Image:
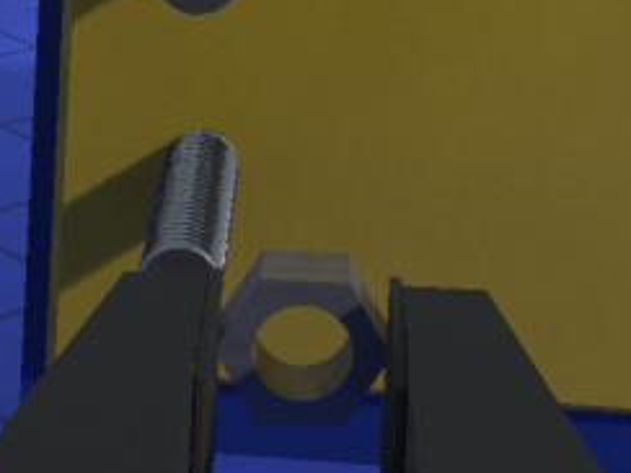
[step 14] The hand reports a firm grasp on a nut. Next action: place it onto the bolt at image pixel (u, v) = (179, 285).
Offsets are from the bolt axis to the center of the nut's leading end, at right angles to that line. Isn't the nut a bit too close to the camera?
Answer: Yes
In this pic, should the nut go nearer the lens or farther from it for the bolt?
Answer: Farther
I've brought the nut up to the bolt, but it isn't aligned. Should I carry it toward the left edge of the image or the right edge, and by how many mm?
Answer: The left edge, 8.4 mm
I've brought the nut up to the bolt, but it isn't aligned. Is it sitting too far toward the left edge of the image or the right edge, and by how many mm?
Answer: The right edge, 8.4 mm
